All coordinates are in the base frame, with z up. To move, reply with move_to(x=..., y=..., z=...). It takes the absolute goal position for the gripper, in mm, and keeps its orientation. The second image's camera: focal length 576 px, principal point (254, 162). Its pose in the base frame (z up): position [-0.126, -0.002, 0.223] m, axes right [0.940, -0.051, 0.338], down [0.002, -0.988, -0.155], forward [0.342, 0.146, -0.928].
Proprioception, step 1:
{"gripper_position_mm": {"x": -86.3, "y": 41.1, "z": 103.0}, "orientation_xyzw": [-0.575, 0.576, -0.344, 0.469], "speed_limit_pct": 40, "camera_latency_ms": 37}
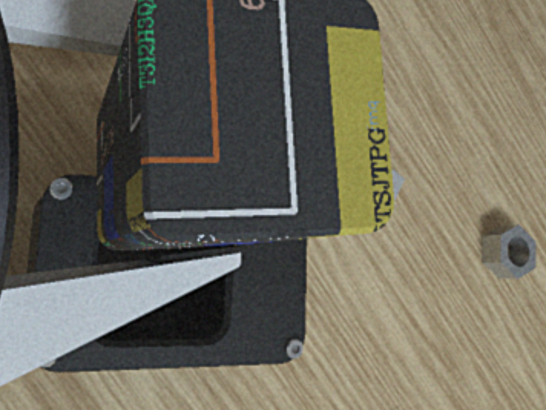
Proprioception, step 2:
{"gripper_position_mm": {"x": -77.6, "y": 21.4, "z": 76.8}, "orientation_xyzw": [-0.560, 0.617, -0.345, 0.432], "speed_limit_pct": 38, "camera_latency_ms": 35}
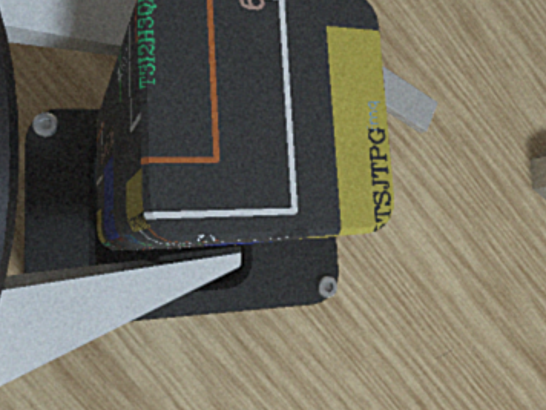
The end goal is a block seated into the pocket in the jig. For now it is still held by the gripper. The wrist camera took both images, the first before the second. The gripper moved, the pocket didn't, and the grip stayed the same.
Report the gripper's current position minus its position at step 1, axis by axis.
{"x": 8.7, "y": -19.7, "z": -26.2}
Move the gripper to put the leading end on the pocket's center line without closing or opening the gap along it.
move_to(x=-76.6, y=11.4, z=76.8)
